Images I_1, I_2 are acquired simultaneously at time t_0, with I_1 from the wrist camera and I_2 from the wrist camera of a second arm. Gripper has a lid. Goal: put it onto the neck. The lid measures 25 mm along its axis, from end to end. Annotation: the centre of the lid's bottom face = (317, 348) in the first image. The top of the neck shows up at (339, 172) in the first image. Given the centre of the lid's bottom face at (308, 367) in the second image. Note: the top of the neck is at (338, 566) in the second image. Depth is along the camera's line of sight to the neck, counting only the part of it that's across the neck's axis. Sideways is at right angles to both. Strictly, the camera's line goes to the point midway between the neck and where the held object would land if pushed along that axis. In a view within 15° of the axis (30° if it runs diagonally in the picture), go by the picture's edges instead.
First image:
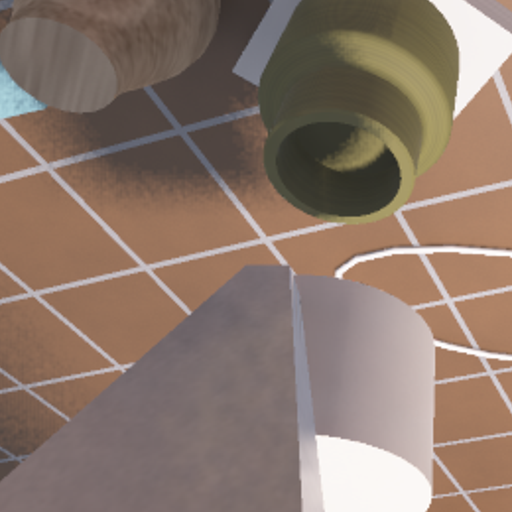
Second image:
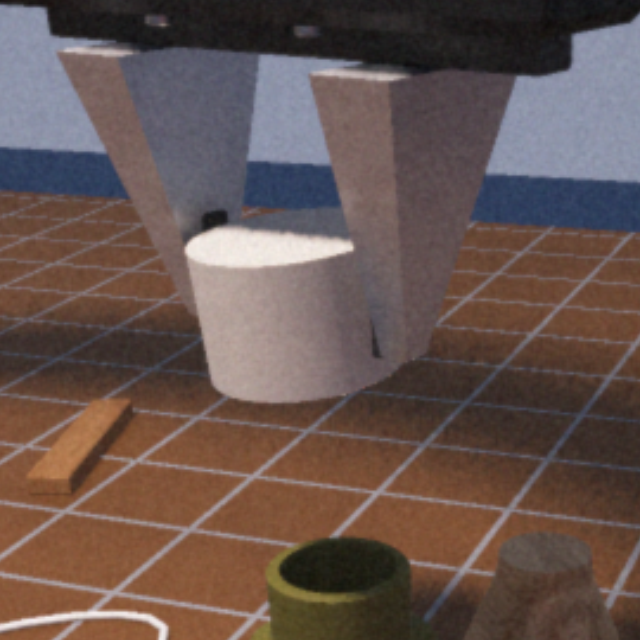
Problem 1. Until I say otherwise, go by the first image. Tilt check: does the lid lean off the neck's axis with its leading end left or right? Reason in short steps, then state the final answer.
Leading end at (317, 348)
10 mm back along its center line: (308, 402)
If it were straight, that would be at (303, 401)
The difference has a component of 5.6 px right
At about 6.68 px/mm, that's 5.6 / 6.68 = 0.8 mm
Its rear end leans asin(0.8 / 10) = 5° that way, so its leading end points left
So: left
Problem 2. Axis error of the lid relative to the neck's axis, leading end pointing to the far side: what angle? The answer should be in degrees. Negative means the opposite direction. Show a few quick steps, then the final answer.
If it were straight, the lid would be seen about 55° from end-on
It's seen about 57° from end-on
Its rear end leans 57 - 55 = 2° to the far side, so its leading end points to the near side
So: -2
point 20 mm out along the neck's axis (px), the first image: (318, 239)
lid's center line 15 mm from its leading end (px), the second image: (296, 289)
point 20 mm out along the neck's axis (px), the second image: (333, 479)
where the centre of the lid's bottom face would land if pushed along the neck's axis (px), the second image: (322, 575)
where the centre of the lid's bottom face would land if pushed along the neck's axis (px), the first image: (364, 172)
